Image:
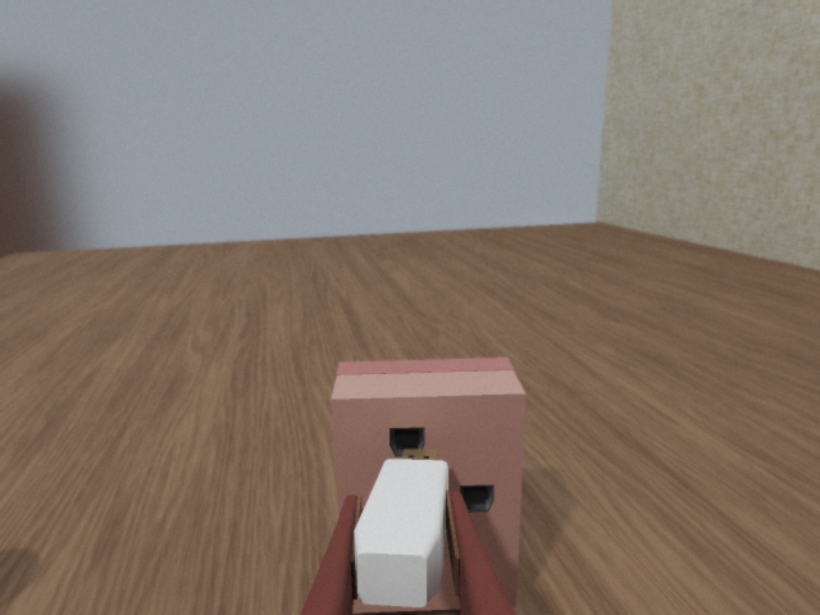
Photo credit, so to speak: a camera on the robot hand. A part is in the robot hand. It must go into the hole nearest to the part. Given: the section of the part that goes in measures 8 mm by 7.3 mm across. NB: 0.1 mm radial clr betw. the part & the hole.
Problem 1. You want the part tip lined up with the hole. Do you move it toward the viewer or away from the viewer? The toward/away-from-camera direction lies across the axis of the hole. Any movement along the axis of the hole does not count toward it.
toward
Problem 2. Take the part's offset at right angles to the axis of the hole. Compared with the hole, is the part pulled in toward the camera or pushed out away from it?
Pushed out
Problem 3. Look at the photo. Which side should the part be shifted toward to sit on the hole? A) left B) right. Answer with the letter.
A
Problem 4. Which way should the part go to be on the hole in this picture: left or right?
left
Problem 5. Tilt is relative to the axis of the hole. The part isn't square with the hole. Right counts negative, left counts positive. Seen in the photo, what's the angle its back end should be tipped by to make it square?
-7°
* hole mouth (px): [407, 442]
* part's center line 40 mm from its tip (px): [399, 548]
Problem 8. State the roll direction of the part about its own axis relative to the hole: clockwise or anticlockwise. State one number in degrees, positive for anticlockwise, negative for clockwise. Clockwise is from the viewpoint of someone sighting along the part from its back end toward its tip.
0
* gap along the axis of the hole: 7.0 mm
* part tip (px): [421, 463]
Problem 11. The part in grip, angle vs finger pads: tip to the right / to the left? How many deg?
right, 8°
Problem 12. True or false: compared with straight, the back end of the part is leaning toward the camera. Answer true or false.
true
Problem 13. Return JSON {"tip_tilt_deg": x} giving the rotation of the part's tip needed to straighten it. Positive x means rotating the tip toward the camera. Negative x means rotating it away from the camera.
{"tip_tilt_deg": 12}
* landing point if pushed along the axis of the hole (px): [419, 448]
